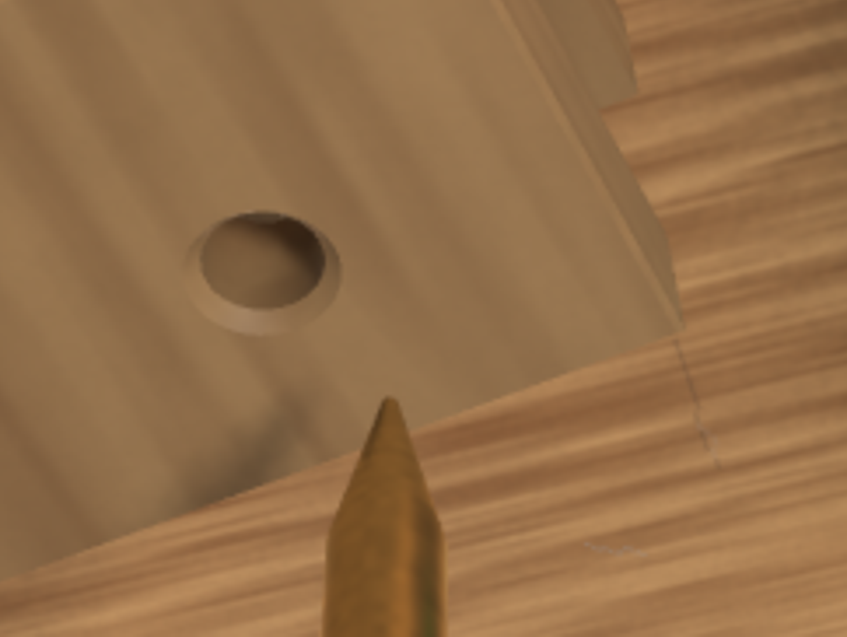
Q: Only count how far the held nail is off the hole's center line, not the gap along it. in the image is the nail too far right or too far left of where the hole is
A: too far right
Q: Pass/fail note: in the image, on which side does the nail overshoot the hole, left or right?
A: Right
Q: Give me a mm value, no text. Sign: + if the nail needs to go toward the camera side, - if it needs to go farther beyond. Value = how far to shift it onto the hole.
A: -1
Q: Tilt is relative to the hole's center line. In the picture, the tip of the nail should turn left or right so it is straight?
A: left
